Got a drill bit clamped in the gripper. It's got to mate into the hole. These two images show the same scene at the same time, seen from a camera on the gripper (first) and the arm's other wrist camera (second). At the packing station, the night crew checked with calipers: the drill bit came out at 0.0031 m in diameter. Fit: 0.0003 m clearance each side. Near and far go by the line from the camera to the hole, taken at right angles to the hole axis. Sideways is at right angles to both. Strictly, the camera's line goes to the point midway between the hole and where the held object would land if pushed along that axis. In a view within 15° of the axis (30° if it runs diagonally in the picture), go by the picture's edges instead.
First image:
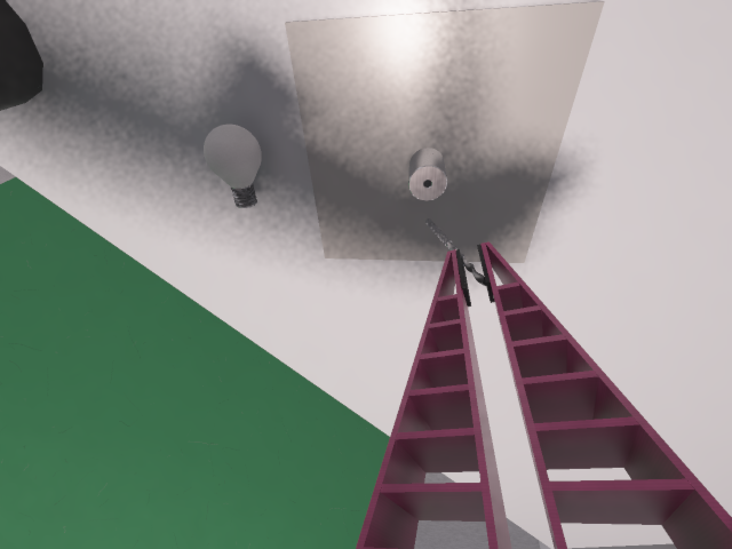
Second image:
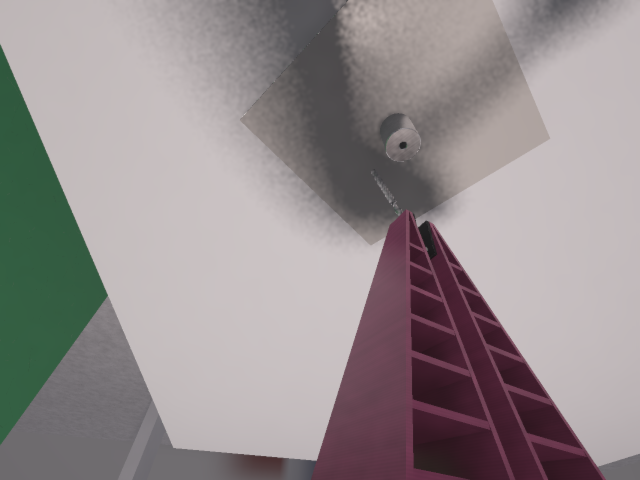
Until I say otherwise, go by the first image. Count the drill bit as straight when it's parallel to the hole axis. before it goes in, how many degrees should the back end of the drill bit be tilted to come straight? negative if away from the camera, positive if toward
-5°
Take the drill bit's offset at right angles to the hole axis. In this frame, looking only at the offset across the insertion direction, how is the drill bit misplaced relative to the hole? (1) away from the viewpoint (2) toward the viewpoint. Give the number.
1
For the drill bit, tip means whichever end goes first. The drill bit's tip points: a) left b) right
a
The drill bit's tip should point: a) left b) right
b
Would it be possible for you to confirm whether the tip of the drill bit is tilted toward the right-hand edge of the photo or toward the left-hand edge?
It is tilted toward the left-hand edge.
